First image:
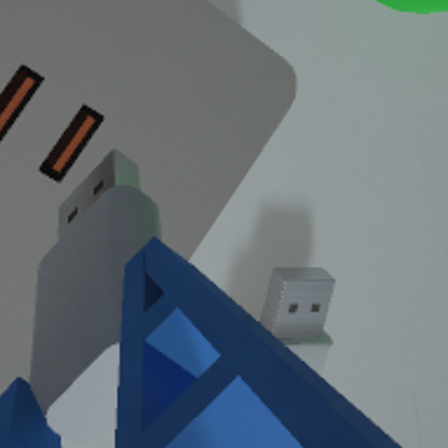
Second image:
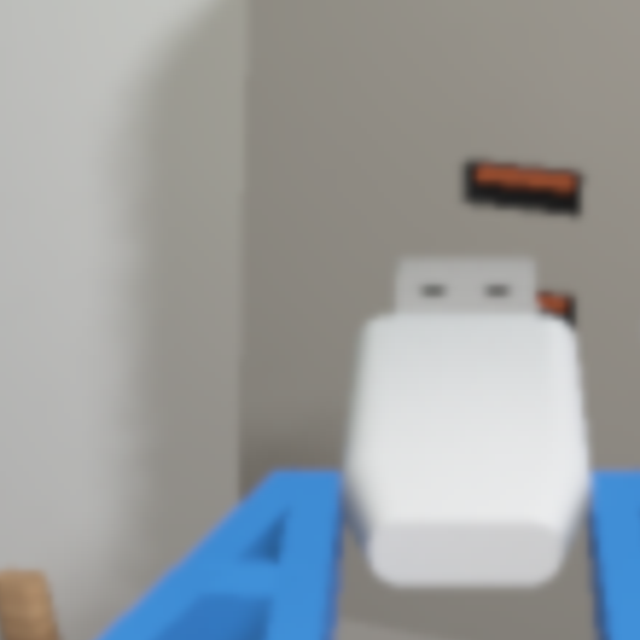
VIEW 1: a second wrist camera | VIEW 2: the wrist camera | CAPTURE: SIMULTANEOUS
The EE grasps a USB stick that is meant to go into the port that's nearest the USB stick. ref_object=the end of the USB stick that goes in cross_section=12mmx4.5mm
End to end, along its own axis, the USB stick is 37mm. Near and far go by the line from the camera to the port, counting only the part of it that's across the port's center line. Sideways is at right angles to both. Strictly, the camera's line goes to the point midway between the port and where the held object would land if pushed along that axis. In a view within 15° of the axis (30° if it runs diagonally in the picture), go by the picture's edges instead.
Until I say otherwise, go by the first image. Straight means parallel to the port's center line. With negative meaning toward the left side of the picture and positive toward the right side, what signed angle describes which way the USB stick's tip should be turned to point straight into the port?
-21°

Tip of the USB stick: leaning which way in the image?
Right

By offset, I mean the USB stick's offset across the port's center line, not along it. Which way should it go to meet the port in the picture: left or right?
Right

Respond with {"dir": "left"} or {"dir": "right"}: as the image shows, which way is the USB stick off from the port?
{"dir": "left"}

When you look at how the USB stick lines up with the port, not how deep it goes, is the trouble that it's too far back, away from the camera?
No

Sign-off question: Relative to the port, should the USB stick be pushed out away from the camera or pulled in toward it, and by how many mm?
Out away from the camera, 4.0 mm

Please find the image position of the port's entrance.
(71, 143)

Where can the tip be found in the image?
(98, 186)

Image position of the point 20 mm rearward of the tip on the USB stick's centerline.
(99, 283)

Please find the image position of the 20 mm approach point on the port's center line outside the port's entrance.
(126, 205)

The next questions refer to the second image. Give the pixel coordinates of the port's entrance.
(522, 188)

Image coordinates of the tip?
(465, 278)

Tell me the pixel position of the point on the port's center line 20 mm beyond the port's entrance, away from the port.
(459, 238)

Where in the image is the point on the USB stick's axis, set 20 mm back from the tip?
(465, 410)

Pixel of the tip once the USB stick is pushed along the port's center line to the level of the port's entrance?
(521, 228)

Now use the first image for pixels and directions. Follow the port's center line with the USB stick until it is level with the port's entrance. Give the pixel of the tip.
(51, 131)
